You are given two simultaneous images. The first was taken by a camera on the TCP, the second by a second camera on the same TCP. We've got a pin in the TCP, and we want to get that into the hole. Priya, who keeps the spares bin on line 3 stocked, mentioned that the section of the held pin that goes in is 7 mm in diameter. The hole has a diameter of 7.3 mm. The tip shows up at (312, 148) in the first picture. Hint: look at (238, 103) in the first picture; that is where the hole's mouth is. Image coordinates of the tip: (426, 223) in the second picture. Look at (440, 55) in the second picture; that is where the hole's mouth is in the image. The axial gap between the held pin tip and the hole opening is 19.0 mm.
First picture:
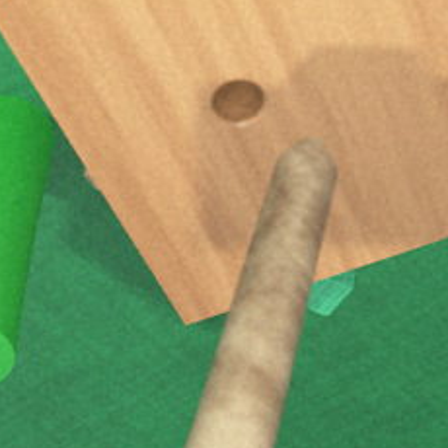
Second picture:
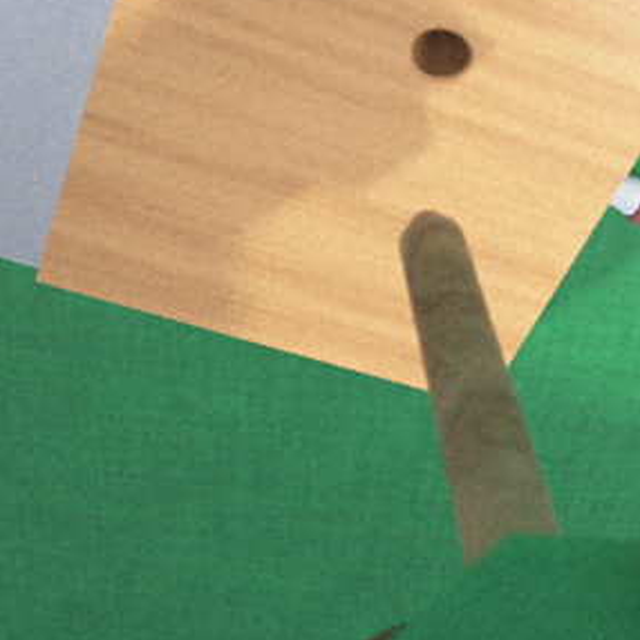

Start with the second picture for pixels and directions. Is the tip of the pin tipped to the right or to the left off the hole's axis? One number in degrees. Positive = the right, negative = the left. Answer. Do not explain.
-11
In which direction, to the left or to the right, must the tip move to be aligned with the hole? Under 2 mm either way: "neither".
neither
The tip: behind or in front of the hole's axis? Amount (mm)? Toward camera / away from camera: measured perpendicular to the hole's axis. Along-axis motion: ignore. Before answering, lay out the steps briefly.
The second picture: tip at (426, 223), hole at (440, 55)
The first picture: tip at (312, 148), hole at (238, 103)
Let g be the gap along the axis, d the offset away from the second picture's camera, and s the offset to the right in the second picture
s ≈ 1.2 mm
In the second picture it looks 18.5 mm out along the axis: 0.58 g + 0.82 d - 0.01 s = 18.5
In the first picture it looks 6.8 mm out along the axis: 0.58 g - 0.38 d - 0.72 s = 6.8
Solving: g = 19.1 mm, d = 9.0 mm
Answer: 9.0 mm behind
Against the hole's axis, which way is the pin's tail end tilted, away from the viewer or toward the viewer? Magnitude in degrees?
16° toward
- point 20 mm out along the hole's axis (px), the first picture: (256, 198)
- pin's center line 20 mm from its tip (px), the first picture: (279, 266)
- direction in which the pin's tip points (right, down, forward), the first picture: [0.31, -0.51, 0.80]
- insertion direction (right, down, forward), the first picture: [-0.02, -0.52, 0.86]
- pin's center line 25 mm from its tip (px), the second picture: (463, 363)
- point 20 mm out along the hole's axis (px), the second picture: (423, 164)
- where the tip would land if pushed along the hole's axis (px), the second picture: (441, 116)
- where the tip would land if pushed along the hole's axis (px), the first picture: (287, 62)
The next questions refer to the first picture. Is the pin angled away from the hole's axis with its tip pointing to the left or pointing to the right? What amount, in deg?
19° right
